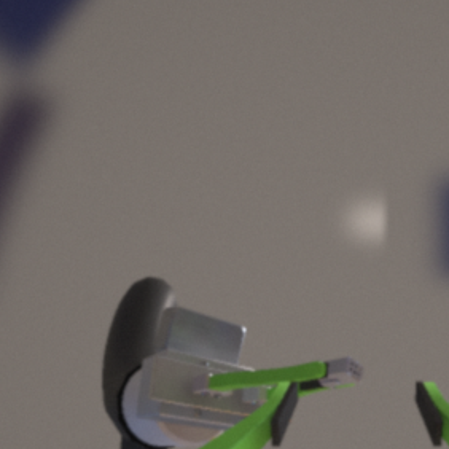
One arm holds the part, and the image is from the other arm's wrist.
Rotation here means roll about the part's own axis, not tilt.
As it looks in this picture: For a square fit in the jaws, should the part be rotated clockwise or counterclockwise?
counterclockwise
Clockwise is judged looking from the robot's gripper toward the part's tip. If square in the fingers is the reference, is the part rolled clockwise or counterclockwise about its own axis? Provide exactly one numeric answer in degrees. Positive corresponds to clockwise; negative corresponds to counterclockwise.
-17
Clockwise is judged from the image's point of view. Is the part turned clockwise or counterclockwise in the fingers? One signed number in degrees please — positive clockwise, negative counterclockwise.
17
